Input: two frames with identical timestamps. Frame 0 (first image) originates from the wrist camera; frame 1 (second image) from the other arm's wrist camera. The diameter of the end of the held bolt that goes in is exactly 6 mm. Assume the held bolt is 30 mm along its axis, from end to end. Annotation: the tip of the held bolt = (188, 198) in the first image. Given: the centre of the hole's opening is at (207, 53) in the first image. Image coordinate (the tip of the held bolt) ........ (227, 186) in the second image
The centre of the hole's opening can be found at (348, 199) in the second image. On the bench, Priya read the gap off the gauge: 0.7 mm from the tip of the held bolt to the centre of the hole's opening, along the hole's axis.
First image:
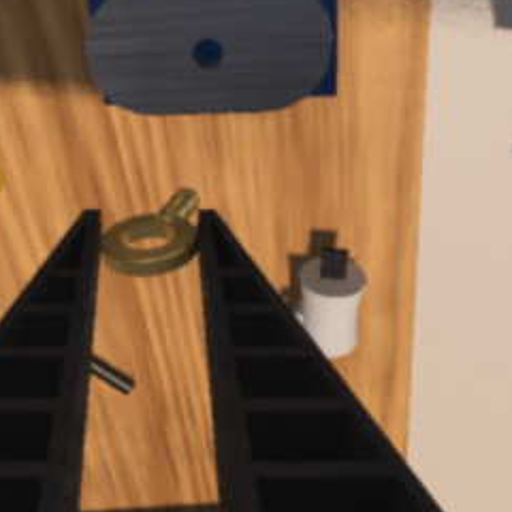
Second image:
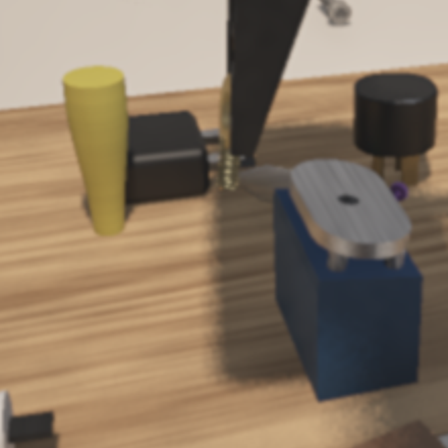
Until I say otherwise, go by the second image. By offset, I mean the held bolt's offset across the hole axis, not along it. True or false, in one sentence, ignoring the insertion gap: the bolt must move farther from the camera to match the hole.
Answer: True, it must move farther from the camera.
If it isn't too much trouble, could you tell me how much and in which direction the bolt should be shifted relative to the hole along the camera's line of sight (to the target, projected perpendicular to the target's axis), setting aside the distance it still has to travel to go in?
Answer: 3 mm away from the camera
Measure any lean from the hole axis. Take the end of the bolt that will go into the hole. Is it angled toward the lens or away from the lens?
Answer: Toward the lens
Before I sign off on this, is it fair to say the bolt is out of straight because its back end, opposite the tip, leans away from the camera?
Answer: Yes
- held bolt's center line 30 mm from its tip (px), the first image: (128, 267)
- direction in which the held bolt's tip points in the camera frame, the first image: [0.43, -0.48, 0.77]
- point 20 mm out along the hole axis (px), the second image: (358, 133)
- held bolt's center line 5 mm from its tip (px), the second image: (228, 168)
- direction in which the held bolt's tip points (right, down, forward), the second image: [-0.11, 0.98, 0.18]
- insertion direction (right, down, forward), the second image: [-0.17, 0.91, 0.38]
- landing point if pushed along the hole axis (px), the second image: (226, 189)
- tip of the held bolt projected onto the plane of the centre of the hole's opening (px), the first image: (188, 196)
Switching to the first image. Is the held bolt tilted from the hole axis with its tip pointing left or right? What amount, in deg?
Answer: right, 12°
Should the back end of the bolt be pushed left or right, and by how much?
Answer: Right, 12°
